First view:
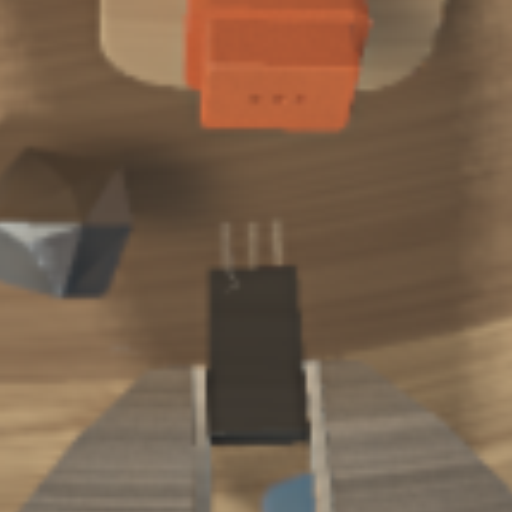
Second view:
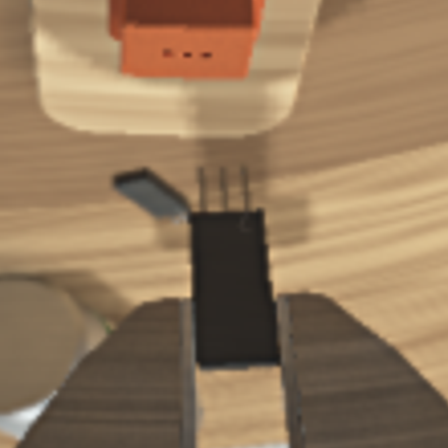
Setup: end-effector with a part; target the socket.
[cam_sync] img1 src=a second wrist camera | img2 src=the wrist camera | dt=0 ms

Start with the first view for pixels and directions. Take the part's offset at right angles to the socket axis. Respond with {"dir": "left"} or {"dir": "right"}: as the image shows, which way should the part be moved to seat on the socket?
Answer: {"dir": "right"}

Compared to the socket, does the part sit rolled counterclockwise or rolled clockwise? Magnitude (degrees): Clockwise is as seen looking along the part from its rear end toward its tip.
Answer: Can't tell exactly from this view: probably between 0.0° and 38.0° counterclockwise. I'd look again from closer, or from another side.

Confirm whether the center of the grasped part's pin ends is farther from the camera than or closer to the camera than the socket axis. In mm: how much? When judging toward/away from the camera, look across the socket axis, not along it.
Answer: 0.5 mm closer

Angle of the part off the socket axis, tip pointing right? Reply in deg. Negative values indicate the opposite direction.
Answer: 0.7

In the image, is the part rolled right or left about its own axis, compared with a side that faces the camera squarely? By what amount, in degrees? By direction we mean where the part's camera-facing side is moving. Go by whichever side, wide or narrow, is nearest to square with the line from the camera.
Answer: Can't tell exactly from this view: probably between 24.0° left and 14.0° right. I'd look again from closer, or from another side.

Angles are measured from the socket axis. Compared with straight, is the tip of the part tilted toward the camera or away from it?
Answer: The tip is tilted 3.2° away from the camera.

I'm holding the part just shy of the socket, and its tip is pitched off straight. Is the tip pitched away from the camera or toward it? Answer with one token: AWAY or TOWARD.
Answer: AWAY
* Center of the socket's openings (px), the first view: x=279, y=100
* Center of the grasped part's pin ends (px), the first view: x=251, y=223
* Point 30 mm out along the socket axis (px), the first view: x=296, y=322
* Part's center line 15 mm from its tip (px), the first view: x=255, y=341
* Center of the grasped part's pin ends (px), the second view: x=222, y=167
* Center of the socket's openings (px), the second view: x=186, y=54
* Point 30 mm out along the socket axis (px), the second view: x=193, y=256
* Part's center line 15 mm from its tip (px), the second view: x=231, y=278
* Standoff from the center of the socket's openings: 17.7 mm
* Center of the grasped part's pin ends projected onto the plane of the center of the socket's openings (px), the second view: x=215, y=55
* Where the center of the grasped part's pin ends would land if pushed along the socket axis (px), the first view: x=245, y=100
